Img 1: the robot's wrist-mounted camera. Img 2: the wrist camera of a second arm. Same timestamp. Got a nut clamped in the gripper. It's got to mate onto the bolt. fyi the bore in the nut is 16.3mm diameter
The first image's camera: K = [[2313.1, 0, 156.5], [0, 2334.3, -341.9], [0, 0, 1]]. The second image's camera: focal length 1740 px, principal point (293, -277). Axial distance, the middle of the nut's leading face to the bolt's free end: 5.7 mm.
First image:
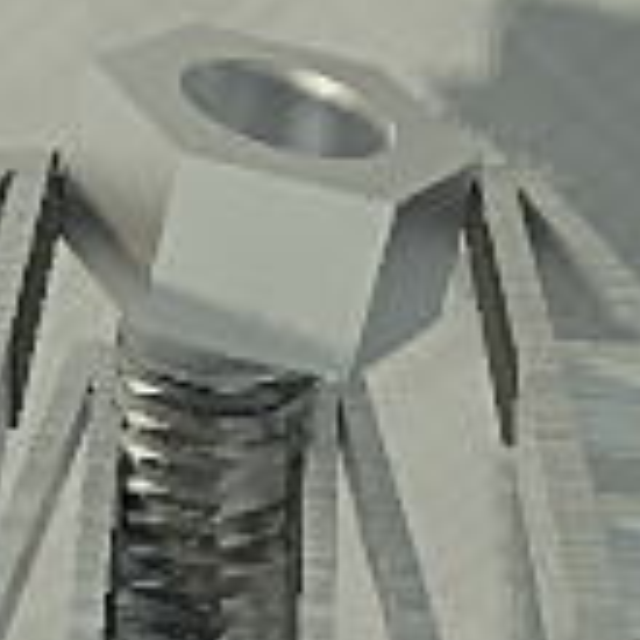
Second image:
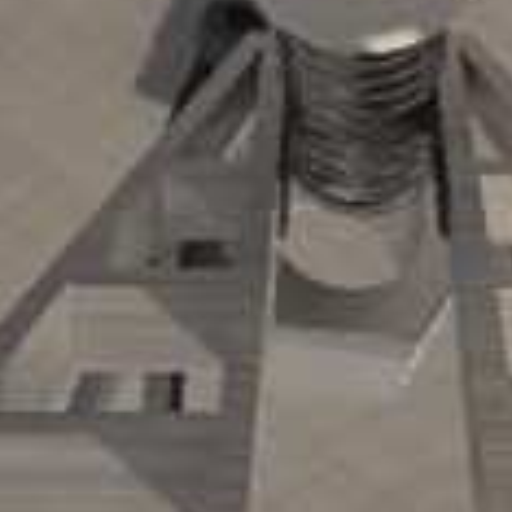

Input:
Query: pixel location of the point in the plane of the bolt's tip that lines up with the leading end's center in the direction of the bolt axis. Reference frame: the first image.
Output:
(239, 348)

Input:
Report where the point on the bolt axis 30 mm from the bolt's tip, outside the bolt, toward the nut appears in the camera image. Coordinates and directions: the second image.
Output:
(360, 295)

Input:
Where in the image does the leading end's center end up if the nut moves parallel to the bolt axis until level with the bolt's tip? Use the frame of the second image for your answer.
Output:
(345, 182)

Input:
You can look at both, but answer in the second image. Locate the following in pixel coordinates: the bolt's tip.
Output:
(360, 149)

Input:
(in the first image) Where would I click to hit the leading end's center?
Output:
(243, 276)

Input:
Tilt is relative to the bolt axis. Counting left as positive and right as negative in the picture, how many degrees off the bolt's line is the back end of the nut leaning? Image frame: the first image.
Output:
-10°

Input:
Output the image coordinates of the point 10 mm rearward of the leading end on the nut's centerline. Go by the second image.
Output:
(328, 260)

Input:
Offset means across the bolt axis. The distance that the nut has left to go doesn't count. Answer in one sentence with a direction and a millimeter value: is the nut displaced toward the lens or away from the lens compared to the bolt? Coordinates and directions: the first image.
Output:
It is displaced 3.7 mm toward the lens.

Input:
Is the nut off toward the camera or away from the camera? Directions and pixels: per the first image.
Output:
toward the camera

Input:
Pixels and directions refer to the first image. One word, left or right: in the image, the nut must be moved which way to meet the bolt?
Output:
left

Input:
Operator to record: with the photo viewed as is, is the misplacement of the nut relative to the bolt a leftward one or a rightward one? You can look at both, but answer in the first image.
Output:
Rightward

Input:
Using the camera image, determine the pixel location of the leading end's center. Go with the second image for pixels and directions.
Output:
(345, 212)

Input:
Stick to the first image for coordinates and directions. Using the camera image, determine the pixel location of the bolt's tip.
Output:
(219, 323)

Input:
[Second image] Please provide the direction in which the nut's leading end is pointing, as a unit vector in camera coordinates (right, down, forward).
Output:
[0.15, -0.70, -0.70]
